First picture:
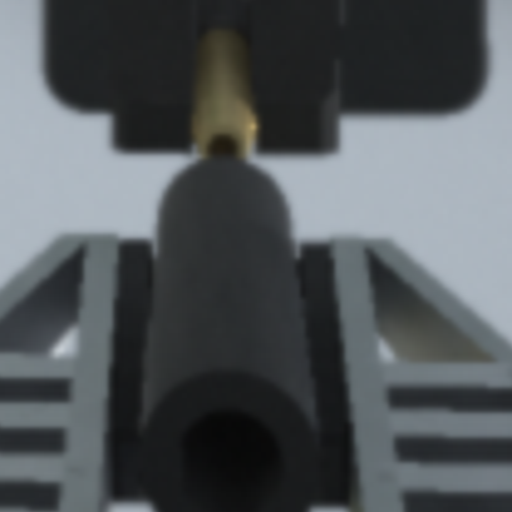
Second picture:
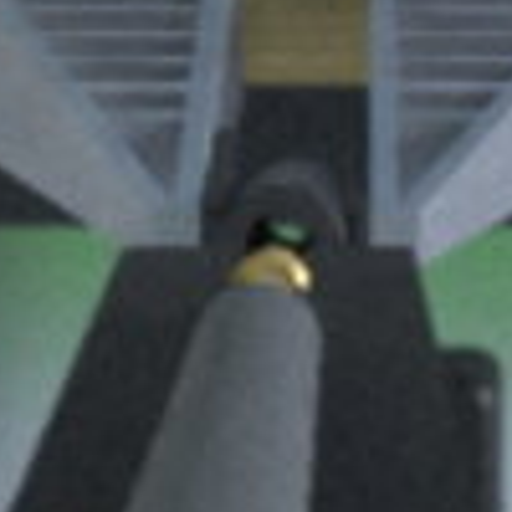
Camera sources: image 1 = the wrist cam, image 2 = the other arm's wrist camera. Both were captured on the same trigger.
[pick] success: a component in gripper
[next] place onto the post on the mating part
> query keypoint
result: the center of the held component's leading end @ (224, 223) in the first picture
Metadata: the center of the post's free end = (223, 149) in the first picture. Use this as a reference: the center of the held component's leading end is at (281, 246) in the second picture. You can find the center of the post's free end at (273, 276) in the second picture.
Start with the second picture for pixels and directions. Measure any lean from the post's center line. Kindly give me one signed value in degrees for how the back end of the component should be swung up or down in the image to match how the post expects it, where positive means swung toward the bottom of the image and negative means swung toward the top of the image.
-3°

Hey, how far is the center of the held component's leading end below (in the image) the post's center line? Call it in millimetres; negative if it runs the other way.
0
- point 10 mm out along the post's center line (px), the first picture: (223, 196)
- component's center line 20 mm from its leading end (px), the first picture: (226, 329)
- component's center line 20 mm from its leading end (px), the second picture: (290, 225)
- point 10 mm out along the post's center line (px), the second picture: (278, 256)
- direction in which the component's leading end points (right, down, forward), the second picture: [0.02, 0.07, -1.00]
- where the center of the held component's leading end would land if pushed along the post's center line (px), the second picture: (274, 277)
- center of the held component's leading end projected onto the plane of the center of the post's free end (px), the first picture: (223, 149)
